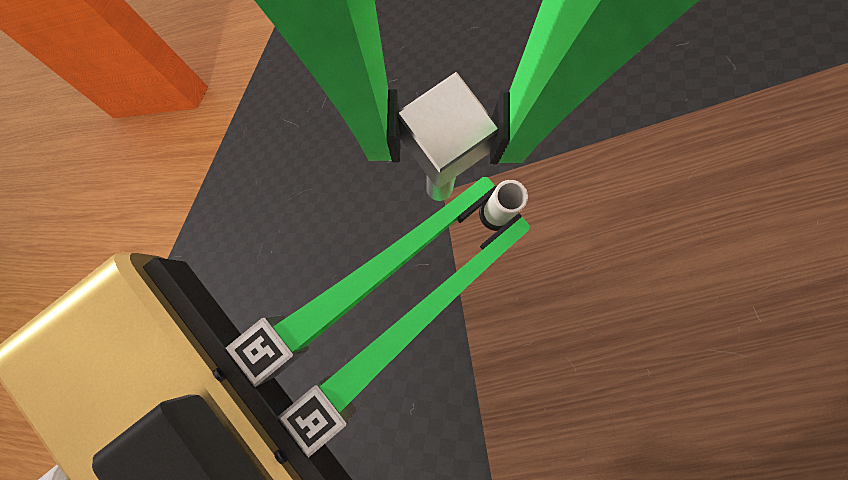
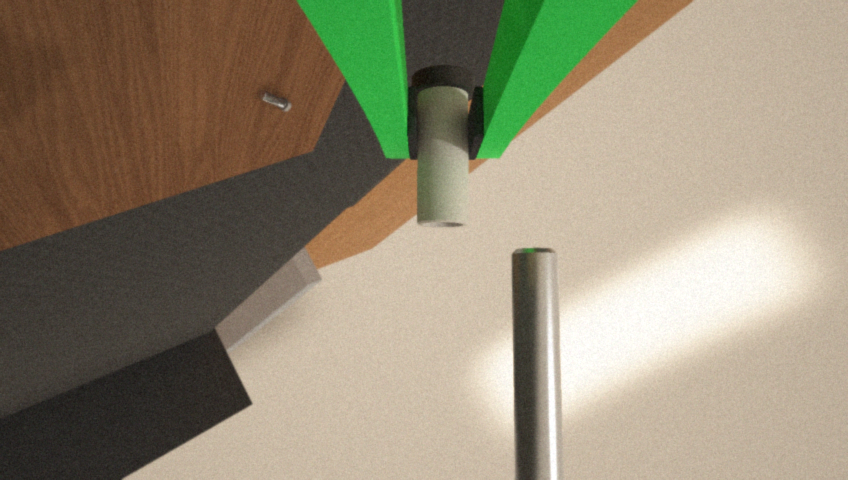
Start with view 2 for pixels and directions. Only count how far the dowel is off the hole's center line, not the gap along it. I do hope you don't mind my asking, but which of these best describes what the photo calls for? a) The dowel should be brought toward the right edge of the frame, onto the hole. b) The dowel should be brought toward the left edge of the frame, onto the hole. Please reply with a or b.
b
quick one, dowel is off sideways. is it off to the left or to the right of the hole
to the right
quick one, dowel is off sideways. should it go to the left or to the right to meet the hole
to the left
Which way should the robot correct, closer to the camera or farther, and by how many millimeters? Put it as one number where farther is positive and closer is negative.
+16 mm
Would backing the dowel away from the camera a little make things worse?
No
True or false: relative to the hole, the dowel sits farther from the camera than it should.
False
